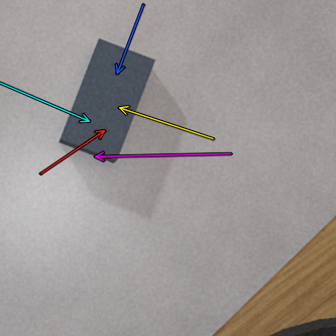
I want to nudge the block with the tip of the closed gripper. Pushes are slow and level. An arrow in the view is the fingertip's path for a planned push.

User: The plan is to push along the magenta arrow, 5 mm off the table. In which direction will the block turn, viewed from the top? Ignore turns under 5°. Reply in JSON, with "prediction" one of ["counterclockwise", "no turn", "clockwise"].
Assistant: {"prediction": "clockwise"}
